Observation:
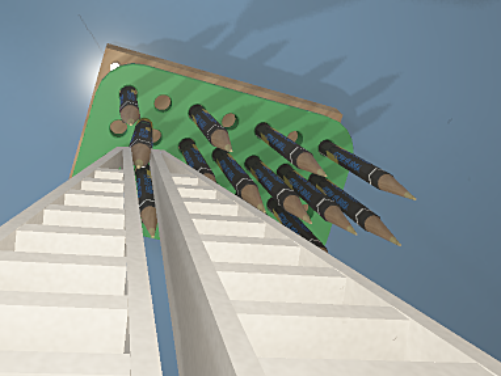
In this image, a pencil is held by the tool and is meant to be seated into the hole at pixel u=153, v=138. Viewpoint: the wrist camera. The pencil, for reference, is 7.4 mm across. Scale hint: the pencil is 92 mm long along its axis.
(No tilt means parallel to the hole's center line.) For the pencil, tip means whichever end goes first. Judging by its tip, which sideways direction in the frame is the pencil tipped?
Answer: Right
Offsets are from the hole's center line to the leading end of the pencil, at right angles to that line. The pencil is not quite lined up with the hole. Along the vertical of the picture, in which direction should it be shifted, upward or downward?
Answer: Downward
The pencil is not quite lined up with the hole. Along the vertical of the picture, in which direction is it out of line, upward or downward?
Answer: Upward
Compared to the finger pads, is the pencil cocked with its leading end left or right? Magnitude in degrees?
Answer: right, 4°
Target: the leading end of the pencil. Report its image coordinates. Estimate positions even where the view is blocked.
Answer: (144, 125)
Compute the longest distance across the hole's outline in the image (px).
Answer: 18 px
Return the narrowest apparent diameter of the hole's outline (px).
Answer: 17 px
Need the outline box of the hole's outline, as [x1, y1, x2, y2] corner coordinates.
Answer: [144, 129, 162, 146]
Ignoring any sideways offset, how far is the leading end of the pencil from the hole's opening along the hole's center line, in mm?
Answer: Can't tell exactly when looking along the axis: probably 0 to 9 mm. A side view would settle it.
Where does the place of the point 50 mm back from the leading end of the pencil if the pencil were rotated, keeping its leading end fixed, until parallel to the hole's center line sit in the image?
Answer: (151, 156)
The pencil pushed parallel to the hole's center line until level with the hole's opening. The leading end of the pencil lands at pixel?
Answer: (144, 124)
